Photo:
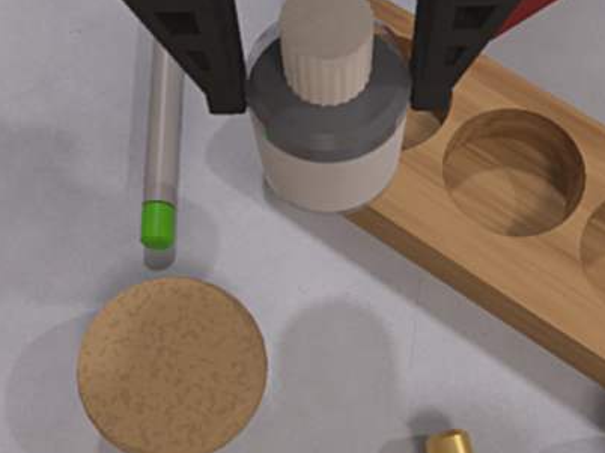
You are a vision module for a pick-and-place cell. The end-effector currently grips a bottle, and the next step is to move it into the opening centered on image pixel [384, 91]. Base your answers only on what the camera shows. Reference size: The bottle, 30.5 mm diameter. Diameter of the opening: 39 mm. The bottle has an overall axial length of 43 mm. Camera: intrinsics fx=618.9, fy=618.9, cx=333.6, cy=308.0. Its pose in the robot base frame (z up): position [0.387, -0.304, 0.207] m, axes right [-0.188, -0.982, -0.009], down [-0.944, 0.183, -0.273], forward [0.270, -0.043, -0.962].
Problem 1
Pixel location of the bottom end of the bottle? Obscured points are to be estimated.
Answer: [330, 158]

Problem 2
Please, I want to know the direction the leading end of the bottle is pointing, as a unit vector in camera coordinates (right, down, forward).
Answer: [0.01, 0.27, 0.96]

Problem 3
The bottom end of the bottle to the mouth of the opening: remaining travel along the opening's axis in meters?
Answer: 0.0267 m

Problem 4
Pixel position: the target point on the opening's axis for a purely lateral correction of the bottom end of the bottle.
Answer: [391, 24]

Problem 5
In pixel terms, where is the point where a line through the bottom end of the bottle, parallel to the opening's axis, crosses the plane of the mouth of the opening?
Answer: [331, 208]

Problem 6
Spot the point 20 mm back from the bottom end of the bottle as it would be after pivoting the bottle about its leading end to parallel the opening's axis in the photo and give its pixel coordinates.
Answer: [328, 106]

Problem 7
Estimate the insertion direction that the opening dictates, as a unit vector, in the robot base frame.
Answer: [0.00, 0.00, -1.00]

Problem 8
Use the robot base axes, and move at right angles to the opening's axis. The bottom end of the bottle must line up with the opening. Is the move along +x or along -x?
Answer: +x

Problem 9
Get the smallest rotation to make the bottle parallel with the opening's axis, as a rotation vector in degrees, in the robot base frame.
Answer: [0, 0, 0]

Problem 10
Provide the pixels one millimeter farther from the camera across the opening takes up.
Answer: 3.1

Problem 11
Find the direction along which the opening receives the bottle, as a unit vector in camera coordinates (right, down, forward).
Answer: [0.01, 0.27, 0.96]

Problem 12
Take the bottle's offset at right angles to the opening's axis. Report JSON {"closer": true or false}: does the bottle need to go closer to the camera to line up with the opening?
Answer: {"closer": false}

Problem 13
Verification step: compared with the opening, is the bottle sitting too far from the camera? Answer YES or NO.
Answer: NO

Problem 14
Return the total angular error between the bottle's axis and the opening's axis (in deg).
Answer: 0
